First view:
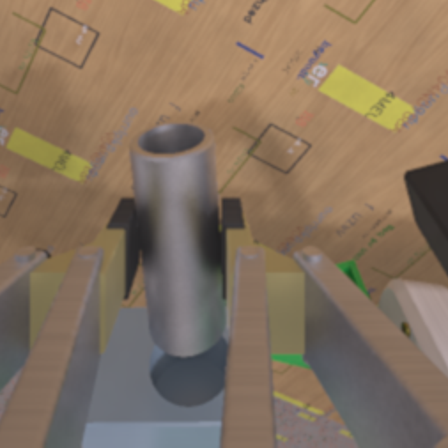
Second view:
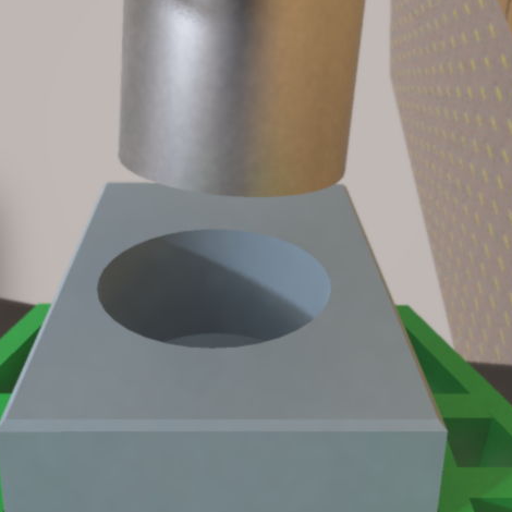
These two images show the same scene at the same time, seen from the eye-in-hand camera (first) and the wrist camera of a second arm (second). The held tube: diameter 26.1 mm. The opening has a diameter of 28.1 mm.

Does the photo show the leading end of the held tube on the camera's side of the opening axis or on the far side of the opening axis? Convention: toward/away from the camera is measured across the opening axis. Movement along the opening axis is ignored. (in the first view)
far side
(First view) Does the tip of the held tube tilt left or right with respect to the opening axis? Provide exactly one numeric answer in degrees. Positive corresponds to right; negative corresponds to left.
3
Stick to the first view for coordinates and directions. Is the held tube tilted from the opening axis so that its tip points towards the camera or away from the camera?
towards
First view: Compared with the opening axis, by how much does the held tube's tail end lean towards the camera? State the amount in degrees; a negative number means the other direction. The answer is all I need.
-4
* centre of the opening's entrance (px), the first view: [190, 360]
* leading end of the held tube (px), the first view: [188, 319]
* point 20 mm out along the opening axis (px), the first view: [189, 313]
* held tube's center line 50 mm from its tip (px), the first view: [175, 183]
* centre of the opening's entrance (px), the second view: [214, 279]
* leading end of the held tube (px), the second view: [232, 158]
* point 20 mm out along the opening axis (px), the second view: [215, 122]
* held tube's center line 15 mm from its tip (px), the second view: [242, 28]
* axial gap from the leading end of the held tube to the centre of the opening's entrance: 15.4 mm
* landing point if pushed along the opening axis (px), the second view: [230, 276]
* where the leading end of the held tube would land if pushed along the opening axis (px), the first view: [189, 355]
